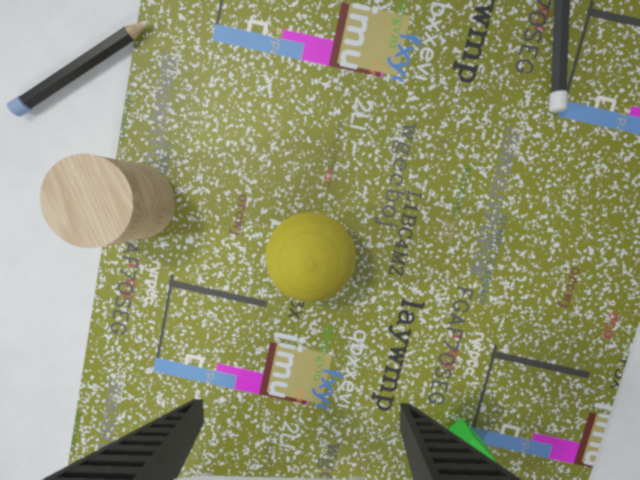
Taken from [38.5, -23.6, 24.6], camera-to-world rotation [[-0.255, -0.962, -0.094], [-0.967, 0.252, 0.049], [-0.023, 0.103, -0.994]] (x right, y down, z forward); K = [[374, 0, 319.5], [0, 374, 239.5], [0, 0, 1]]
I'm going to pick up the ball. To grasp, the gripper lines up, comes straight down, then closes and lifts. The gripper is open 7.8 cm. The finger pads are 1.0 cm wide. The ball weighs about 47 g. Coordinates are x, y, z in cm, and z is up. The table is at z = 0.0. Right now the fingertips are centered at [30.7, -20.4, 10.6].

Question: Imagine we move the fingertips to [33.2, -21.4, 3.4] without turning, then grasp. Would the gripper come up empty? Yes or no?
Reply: Yes

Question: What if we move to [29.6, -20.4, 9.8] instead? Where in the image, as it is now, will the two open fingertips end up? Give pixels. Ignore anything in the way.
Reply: [217, 423] and [401, 427]

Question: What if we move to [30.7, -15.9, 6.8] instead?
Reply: [143, 389] and [297, 392]
